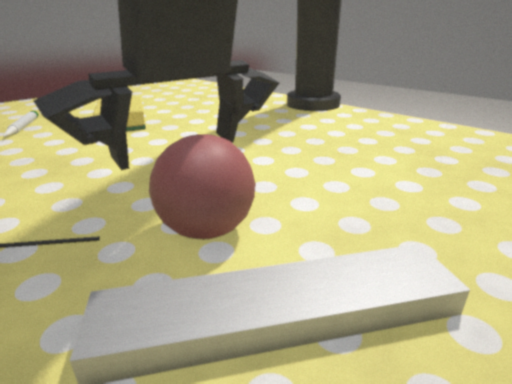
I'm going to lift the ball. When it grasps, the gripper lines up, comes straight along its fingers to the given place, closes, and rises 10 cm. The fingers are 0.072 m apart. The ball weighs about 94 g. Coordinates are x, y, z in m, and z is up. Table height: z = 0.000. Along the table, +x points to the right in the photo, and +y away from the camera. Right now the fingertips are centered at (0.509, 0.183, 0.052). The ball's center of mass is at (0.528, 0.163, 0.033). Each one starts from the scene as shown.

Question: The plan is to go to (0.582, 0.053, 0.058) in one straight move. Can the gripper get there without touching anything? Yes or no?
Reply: Yes

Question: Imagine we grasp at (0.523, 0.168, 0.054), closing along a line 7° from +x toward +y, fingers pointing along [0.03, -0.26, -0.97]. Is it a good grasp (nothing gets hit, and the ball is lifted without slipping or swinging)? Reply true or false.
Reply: false

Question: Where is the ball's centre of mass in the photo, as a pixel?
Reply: (203, 187)

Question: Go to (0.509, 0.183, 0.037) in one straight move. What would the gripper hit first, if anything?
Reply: Nothing

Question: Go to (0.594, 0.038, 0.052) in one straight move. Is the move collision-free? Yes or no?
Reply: Yes
